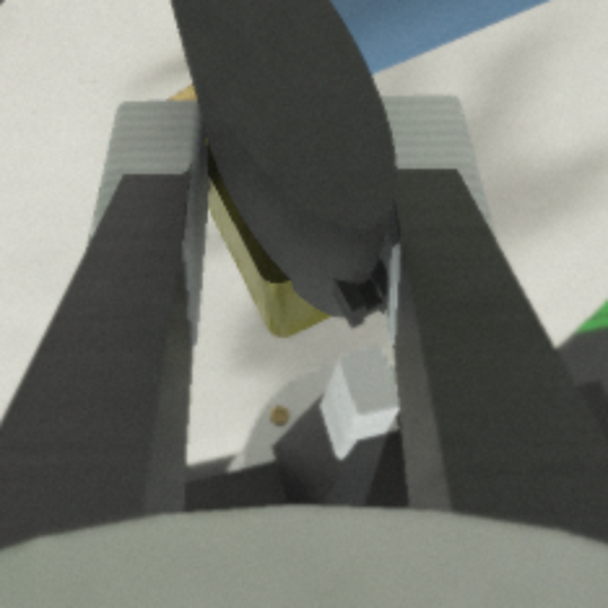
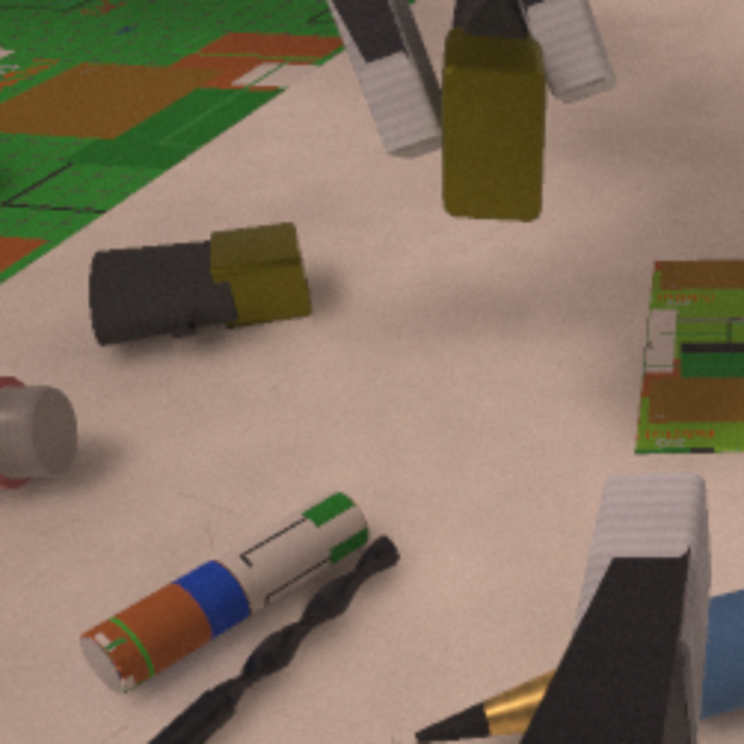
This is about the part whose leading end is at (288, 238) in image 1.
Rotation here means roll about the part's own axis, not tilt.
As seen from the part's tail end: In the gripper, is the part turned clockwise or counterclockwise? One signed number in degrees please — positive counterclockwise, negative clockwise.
25
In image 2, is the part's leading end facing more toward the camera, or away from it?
toward
